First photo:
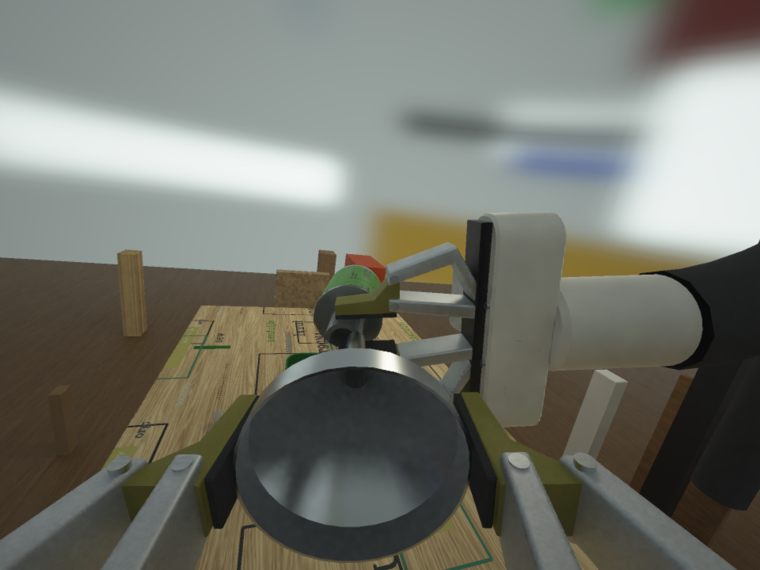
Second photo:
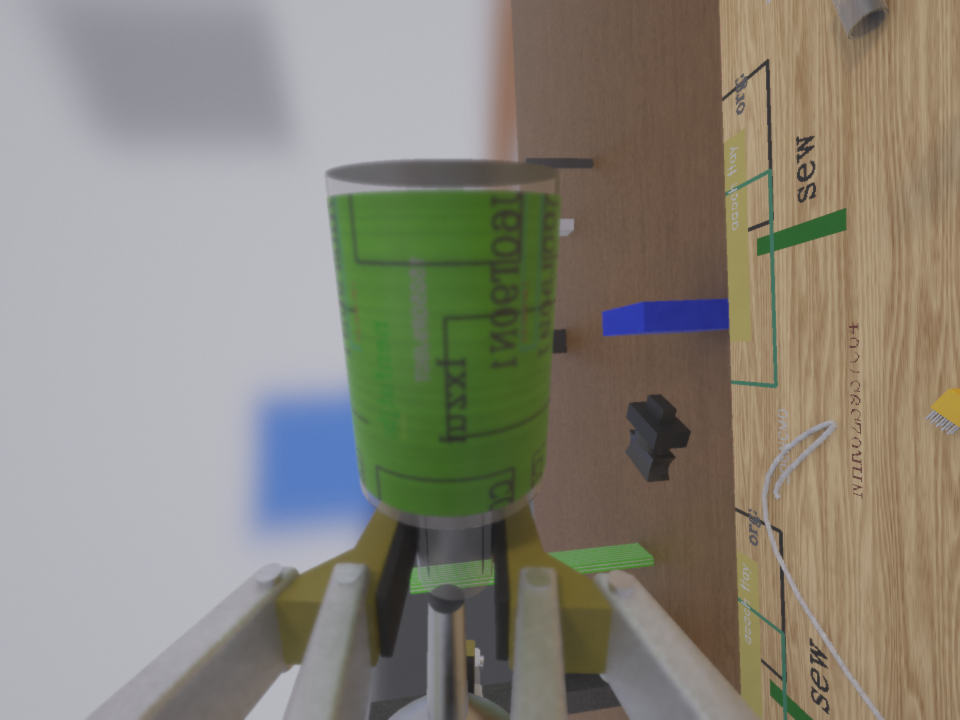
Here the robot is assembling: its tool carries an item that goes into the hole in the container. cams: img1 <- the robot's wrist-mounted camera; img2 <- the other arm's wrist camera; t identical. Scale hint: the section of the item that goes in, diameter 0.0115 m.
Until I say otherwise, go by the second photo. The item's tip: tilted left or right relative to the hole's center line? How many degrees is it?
1 degree right
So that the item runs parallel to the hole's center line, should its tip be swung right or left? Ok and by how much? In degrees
1 degree left
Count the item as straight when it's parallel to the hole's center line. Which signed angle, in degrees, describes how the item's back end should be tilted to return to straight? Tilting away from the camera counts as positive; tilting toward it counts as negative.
+4°
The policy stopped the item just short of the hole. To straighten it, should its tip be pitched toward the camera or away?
Its tip should be pitched toward the camera.
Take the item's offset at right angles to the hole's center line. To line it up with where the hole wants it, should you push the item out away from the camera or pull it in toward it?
Push out
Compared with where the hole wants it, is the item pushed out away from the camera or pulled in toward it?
Pulled in
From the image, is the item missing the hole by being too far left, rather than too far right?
Yes
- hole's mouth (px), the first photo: (342, 341)
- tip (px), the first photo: (356, 339)
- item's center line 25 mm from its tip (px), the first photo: (355, 362)
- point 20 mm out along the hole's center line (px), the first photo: (337, 359)
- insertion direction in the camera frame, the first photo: [0.01, -0.27, 0.96]
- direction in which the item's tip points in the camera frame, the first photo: [-0.05, -0.25, 0.97]
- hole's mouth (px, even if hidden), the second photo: (455, 567)
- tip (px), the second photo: (446, 598)
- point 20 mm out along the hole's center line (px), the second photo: (457, 621)
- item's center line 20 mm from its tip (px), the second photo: (447, 659)
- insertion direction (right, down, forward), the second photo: [-0.01, -0.95, -0.32]
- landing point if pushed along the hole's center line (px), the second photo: (446, 591)
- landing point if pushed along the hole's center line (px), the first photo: (356, 337)
